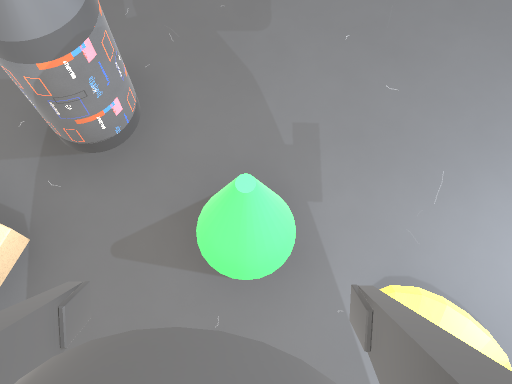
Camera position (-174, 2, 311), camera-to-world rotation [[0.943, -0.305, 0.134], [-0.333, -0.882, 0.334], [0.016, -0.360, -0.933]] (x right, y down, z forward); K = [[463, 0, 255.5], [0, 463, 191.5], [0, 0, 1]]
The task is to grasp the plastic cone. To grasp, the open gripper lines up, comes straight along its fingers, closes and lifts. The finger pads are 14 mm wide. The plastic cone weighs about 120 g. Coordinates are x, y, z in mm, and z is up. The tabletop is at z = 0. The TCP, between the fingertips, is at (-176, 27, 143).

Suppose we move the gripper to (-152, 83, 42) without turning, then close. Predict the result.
It's held firmly, and lifts cleanly.

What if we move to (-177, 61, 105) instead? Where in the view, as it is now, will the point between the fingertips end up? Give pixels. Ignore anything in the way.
(199, 242)

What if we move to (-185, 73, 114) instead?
(173, 218)

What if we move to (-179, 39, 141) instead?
(203, 272)

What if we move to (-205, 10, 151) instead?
(149, 378)
